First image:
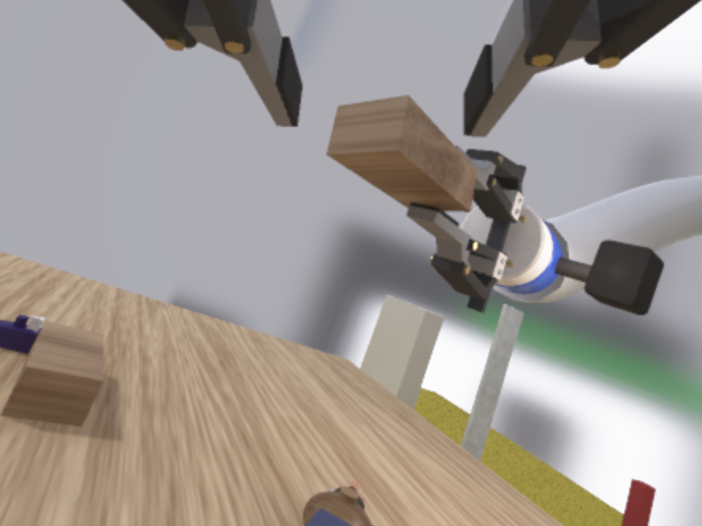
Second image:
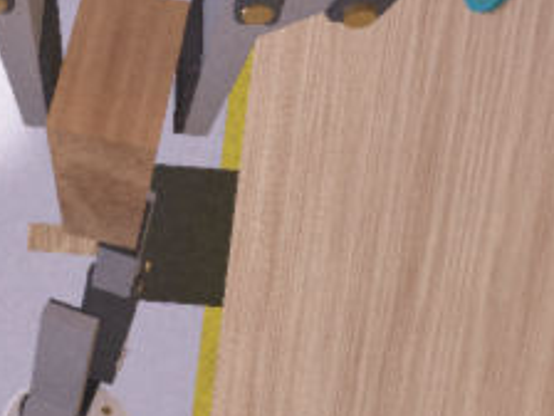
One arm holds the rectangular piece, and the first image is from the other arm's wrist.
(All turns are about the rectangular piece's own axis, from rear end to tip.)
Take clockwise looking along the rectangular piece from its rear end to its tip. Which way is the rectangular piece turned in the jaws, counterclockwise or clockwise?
Clockwise
